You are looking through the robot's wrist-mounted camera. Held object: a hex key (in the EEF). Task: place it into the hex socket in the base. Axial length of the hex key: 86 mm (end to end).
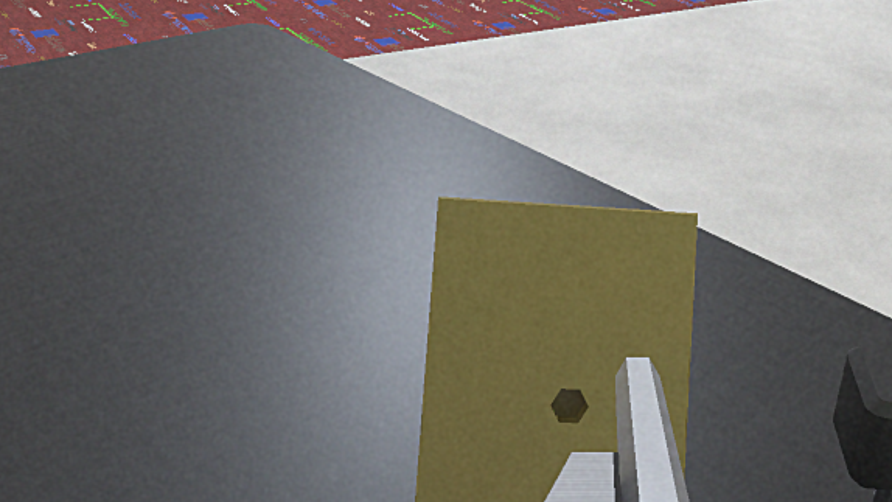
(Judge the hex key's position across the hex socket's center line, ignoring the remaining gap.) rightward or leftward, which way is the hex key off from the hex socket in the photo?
rightward
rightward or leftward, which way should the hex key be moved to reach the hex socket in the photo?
leftward
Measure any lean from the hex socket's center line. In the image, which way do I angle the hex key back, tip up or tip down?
Tip down
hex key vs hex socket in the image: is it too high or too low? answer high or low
high
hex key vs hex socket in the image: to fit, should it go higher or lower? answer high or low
low
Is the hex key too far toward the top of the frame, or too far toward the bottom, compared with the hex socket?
Too far toward the top
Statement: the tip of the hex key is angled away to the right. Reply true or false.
true
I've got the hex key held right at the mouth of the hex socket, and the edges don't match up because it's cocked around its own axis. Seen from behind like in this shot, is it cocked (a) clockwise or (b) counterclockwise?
b
